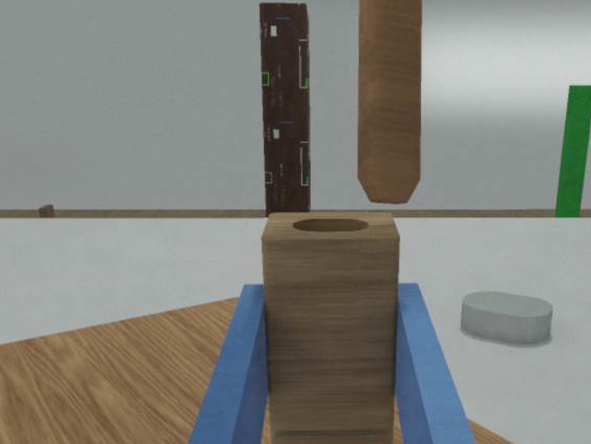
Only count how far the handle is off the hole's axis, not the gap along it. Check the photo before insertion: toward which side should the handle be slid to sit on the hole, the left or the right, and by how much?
The left, 10.1 mm
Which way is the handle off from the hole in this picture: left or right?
right
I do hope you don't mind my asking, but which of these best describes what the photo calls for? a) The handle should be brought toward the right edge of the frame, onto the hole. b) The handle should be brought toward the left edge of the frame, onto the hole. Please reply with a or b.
b
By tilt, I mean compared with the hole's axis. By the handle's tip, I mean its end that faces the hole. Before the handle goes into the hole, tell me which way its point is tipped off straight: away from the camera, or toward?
Toward
